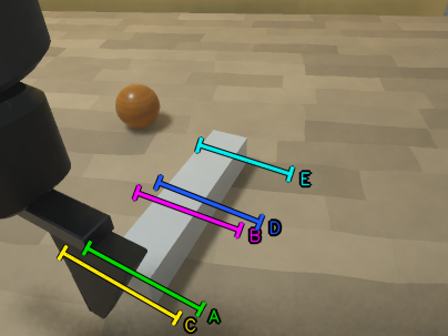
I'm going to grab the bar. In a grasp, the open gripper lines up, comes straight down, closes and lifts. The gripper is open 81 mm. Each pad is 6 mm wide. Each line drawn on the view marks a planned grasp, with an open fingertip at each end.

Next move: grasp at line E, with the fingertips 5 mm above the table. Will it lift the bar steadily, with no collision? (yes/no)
yes
